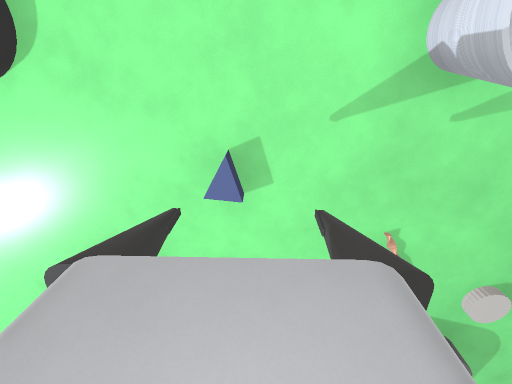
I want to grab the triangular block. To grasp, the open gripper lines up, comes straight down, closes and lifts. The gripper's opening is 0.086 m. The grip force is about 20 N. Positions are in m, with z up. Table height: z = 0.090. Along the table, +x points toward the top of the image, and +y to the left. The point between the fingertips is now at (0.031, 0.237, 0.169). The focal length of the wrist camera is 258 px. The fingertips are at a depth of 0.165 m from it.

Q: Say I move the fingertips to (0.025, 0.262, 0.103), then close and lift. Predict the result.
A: It's held firmly, and lifts cleanly.

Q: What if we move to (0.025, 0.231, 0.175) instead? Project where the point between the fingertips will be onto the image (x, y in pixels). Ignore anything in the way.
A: (255, 225)

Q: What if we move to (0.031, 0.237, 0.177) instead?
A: (245, 217)

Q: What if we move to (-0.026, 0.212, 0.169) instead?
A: (282, 281)
